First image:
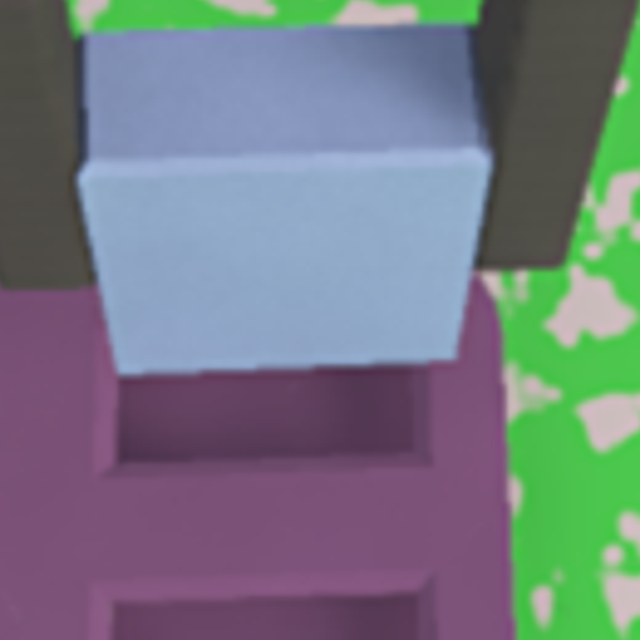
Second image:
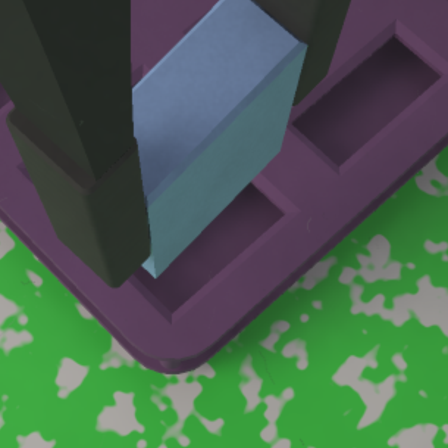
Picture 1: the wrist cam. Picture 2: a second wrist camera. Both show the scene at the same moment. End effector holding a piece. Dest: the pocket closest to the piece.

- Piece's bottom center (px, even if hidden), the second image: (190, 191)
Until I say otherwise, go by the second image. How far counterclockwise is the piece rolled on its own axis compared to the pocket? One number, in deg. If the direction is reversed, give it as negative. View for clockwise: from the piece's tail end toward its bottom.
3
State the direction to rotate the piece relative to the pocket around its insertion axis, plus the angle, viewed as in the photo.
clockwise, 3°
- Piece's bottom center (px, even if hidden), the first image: (283, 308)
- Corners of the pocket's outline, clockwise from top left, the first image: (114, 338), (410, 326), (413, 450), (111, 460)
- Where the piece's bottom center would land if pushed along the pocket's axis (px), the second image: (186, 247)
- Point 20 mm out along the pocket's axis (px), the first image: (238, 312)
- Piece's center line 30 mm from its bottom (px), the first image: (281, 120)
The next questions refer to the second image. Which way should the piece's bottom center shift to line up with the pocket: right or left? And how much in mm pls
Right, 3.9 mm
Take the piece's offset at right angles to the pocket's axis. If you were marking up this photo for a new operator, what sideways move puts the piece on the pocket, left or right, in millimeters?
Right, 3.9 mm
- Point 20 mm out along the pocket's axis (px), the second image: (212, 186)
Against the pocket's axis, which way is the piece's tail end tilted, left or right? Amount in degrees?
Left, 1°
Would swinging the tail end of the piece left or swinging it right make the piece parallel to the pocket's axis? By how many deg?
Right, 1°
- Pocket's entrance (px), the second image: (206, 236)
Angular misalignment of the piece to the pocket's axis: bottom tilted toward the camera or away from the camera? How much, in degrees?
Away, 7°
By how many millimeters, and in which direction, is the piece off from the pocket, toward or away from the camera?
2.9 mm toward the camera
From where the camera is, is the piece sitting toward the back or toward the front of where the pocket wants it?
front
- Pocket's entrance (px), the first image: (262, 393)
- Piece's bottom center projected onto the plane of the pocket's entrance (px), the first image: (304, 400)
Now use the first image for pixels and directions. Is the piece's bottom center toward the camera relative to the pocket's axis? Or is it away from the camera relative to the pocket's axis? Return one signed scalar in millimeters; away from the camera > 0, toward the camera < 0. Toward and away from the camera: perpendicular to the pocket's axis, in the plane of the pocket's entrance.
-2.1
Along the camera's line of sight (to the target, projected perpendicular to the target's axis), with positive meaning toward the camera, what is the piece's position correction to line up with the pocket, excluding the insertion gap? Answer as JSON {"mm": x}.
{"mm": -2.1}
